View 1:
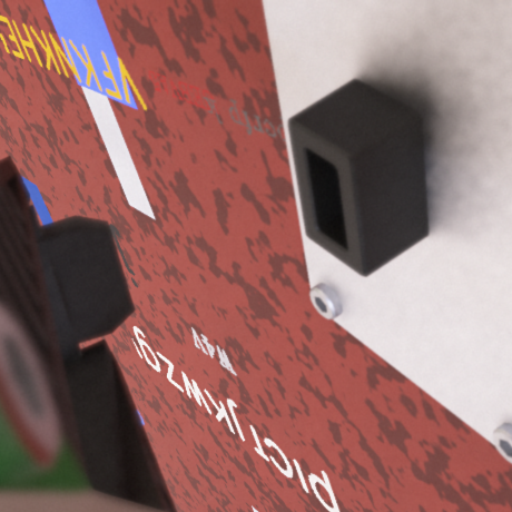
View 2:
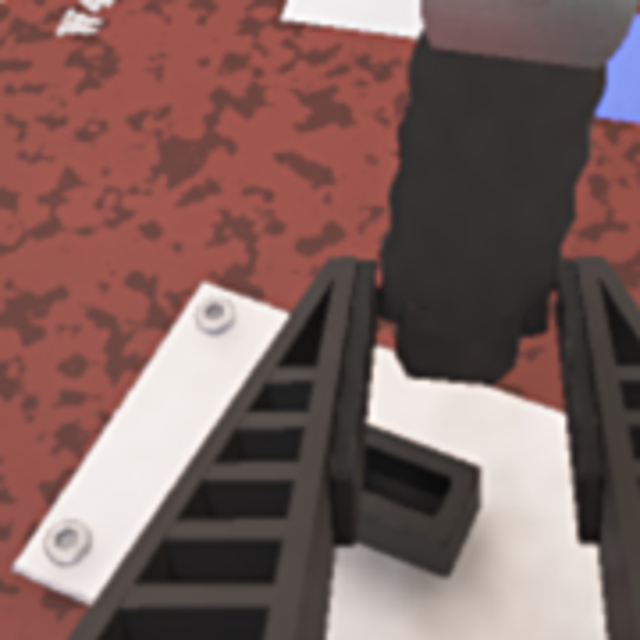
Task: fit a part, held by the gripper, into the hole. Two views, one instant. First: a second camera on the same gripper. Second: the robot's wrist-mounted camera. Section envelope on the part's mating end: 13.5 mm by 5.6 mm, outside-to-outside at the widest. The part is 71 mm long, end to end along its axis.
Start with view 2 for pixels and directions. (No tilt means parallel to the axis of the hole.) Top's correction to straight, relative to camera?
18° toward the camera.

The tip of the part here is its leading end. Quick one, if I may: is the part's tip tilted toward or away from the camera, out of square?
Toward

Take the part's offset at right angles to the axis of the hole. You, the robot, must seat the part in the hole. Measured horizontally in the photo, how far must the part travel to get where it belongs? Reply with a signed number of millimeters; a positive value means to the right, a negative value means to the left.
-7.2 mm

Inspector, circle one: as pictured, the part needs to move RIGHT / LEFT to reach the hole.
Left

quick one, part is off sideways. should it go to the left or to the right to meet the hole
to the left

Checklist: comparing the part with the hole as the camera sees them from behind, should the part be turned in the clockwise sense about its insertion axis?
Yes

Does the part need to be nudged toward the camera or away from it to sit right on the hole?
Away from it

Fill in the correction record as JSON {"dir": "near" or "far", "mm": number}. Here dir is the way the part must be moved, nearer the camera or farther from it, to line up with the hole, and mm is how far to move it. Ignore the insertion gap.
{"dir": "far", "mm": 1.0}

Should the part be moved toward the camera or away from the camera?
away from the camera

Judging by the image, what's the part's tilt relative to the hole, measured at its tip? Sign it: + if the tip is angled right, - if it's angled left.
-10°

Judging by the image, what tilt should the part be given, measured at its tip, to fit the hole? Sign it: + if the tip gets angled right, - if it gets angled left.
10°
